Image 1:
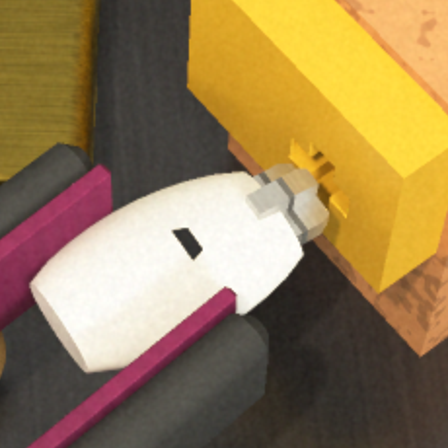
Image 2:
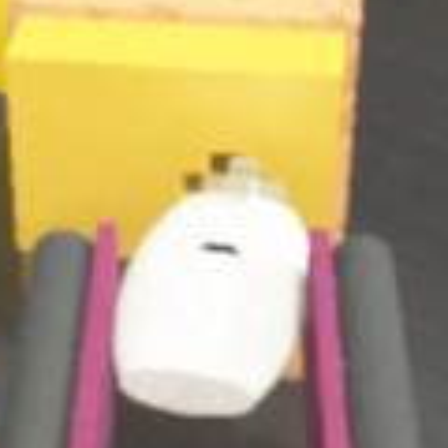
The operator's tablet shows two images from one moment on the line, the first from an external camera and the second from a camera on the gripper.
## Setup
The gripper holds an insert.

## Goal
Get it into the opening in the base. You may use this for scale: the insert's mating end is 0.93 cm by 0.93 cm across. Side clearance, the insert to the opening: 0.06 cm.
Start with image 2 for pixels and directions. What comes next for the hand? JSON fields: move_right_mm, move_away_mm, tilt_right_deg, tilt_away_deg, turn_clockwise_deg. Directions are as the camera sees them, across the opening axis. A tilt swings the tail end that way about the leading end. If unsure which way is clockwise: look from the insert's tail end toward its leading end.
{"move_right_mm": -2.2, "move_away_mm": 4.0, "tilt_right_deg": 6, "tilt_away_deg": 1, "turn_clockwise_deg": 0}

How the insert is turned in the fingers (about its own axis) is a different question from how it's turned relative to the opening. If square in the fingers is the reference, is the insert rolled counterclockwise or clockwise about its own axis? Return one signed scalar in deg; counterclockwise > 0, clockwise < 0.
0

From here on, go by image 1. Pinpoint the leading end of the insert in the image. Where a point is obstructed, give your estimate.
[309, 193]

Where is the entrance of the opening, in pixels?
[319, 178]

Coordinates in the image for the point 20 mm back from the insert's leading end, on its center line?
[165, 270]

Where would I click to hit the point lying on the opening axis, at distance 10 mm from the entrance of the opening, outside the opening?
[254, 221]

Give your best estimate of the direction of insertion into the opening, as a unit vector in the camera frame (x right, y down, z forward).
[0.77, -0.52, 0.36]

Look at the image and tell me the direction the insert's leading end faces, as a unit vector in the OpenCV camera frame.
[0.83, -0.44, 0.35]

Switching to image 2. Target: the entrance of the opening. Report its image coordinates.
[225, 191]

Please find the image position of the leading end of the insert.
[245, 186]

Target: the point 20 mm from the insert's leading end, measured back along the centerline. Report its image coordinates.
[214, 297]

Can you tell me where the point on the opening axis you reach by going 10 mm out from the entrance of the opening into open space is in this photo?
[218, 244]

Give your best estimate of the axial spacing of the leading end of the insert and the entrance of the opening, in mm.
4

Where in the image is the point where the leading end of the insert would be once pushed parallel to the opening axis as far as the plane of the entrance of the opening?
[248, 166]

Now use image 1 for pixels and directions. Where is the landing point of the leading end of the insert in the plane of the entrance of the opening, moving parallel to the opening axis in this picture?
[335, 175]
